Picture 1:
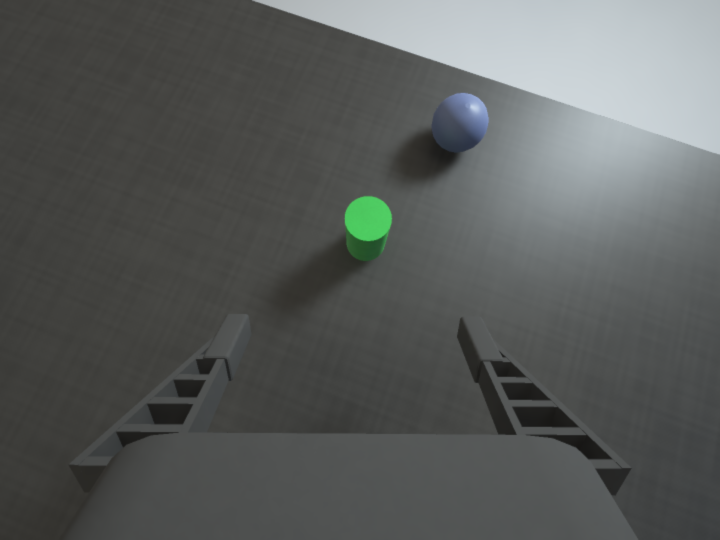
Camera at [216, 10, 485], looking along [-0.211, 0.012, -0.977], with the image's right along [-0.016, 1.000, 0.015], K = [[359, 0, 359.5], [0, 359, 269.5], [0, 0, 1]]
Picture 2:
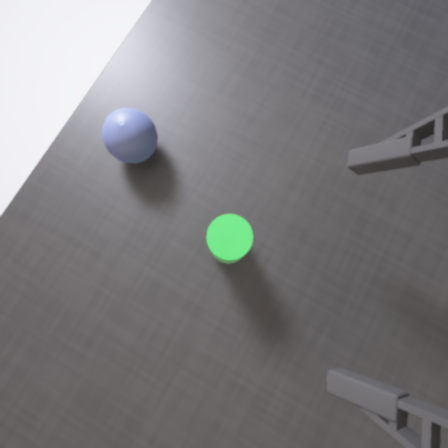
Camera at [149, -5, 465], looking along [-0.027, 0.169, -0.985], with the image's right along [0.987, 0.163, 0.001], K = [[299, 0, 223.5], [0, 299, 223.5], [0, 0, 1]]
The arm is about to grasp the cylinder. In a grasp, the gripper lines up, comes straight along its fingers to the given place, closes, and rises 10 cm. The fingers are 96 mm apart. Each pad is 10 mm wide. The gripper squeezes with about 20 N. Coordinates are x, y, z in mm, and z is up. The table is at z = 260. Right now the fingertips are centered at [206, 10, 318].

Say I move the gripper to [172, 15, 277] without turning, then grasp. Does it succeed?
No.
